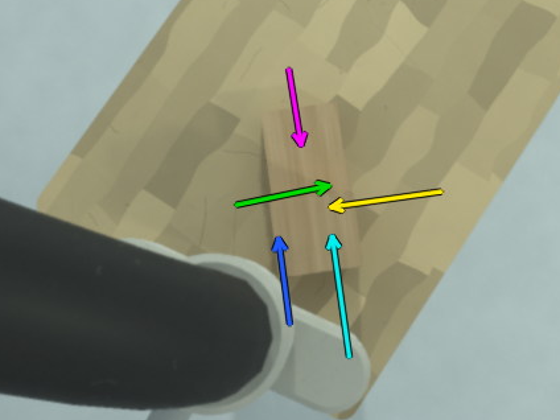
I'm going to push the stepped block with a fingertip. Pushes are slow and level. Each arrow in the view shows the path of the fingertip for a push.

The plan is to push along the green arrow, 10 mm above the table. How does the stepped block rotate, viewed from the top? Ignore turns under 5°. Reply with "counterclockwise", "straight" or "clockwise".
clockwise
